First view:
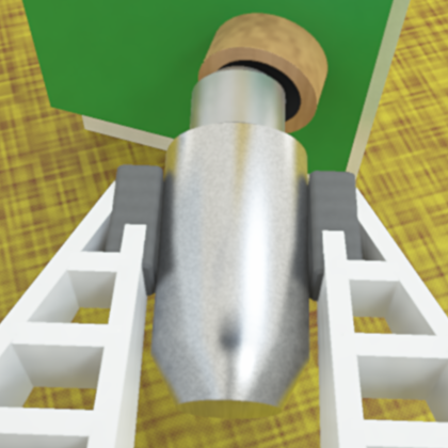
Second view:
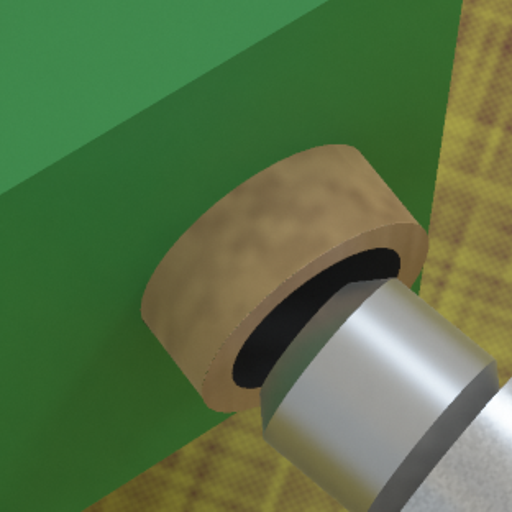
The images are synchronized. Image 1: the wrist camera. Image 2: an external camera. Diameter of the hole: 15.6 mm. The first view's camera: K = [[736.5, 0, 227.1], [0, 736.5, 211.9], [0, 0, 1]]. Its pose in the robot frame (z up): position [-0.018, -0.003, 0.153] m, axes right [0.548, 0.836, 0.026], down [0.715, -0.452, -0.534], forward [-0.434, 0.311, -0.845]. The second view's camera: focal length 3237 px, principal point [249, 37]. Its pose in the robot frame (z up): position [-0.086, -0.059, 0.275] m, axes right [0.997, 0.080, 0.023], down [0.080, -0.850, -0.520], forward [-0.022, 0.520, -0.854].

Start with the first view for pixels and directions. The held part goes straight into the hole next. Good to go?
Not yet. Tilt the held part's rear end 16.3° to the left and 4.5° toward the viewer, pivoting on its tip. Shift the held part 3 mm to the right and 3 mm away from the viewer. Then slide it straight in.
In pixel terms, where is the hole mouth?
[256, 93]
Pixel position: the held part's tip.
[238, 85]
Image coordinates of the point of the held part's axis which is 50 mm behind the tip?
[229, 390]
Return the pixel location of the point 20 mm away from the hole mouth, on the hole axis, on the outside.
[222, 185]
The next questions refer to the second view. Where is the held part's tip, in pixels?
[306, 339]
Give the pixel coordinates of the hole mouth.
[316, 318]
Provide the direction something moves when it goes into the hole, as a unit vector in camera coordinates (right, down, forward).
[-0.58, -0.70, 0.41]
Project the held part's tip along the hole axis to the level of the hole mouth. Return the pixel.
[289, 317]
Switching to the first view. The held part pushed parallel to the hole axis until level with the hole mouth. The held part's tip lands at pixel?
[242, 76]
